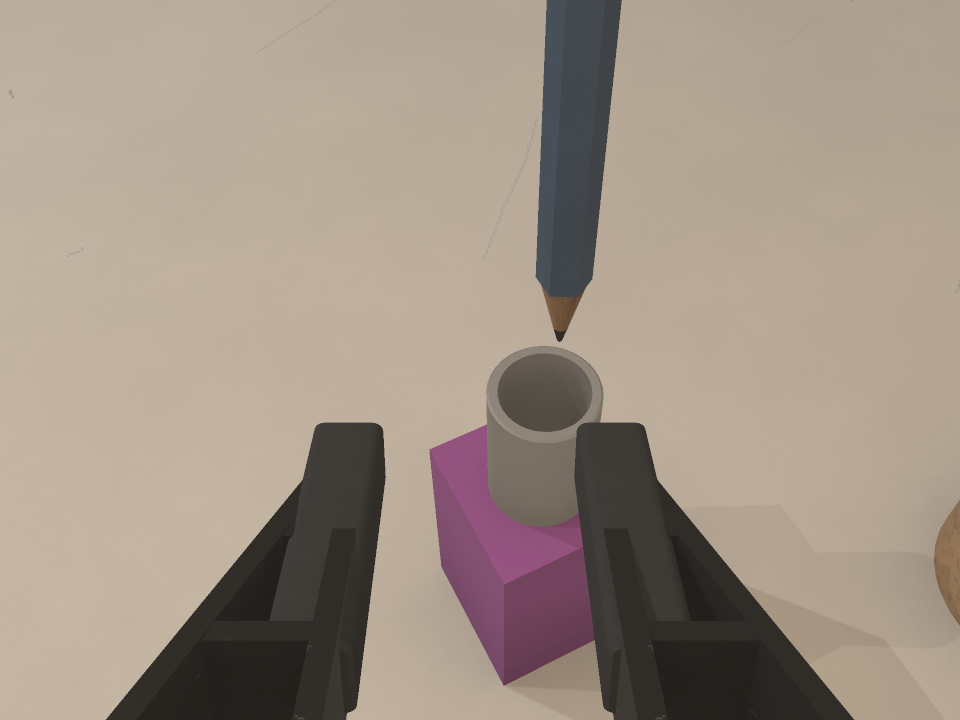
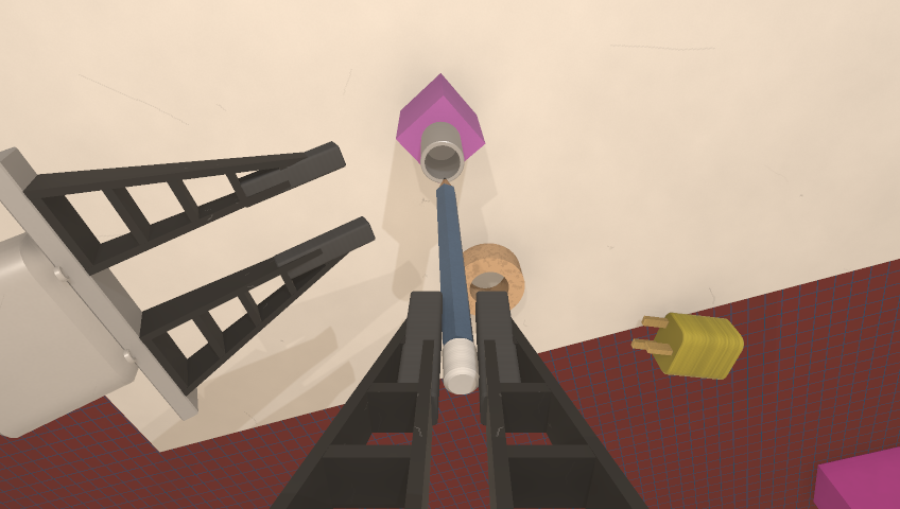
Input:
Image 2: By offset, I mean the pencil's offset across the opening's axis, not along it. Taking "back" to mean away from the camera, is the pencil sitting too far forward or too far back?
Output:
too far back
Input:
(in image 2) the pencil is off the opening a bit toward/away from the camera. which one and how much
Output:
away, 1.8 mm
